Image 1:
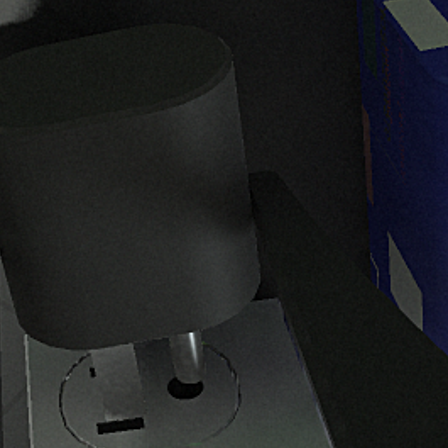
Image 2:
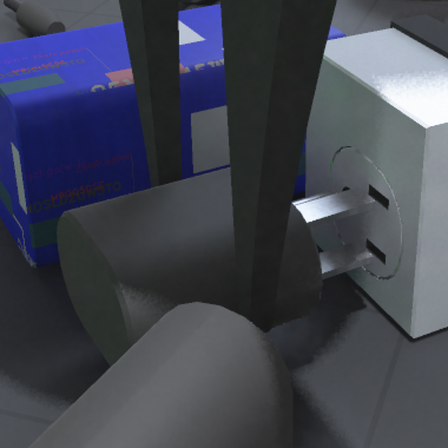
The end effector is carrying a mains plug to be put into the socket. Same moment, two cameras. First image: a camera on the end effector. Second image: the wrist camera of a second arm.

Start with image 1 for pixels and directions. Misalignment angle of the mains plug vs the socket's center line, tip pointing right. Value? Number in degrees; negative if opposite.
+2

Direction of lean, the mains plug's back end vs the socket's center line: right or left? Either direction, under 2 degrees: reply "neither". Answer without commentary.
Left

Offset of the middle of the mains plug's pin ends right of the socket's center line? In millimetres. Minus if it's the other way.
+1.2

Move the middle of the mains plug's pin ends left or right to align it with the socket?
Left

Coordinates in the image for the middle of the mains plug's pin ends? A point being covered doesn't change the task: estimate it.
[154, 381]

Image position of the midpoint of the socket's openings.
[148, 392]

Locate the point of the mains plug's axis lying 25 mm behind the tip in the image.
[129, 255]

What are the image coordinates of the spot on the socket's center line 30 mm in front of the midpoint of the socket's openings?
[126, 238]

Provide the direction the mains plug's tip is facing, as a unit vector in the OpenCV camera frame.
[0.22, 0.84, 0.49]

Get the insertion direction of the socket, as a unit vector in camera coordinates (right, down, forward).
[0.17, 0.85, 0.50]

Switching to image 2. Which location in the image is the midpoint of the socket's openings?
[363, 212]

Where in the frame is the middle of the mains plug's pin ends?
[352, 212]

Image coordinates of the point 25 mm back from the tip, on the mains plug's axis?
[243, 246]

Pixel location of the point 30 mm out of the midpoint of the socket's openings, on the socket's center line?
[229, 251]

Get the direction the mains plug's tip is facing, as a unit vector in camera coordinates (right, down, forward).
[0.85, -0.23, 0.47]

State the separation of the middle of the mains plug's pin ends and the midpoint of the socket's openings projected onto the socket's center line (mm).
1.9

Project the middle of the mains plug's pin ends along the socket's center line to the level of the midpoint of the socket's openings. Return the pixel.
[360, 210]

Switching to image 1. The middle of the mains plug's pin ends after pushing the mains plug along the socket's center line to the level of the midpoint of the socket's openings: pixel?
[155, 390]
